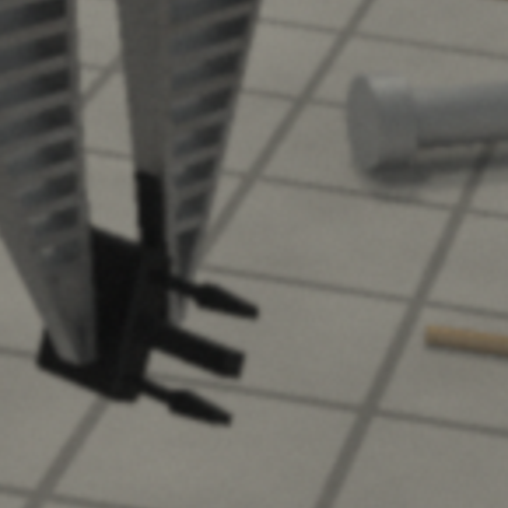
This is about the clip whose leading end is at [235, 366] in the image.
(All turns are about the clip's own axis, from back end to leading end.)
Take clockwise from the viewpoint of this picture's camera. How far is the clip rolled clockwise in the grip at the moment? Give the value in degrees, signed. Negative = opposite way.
24
